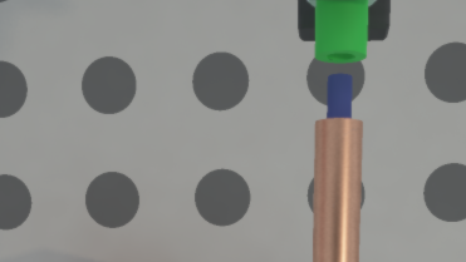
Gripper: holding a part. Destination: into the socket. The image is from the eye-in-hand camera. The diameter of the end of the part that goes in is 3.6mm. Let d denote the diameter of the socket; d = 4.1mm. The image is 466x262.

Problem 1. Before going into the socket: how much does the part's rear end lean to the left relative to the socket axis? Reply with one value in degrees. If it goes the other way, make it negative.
0
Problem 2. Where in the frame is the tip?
[340, 76]
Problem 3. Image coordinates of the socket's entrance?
[340, 56]
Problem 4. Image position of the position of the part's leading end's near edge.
[340, 73]
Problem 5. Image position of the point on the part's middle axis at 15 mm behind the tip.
[337, 181]
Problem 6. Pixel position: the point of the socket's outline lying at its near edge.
[340, 53]
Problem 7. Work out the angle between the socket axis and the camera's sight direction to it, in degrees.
77°
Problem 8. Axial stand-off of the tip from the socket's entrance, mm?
2 mm
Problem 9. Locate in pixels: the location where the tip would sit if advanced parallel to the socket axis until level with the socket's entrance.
[340, 60]
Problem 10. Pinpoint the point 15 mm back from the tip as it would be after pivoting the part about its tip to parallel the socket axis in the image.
[337, 181]
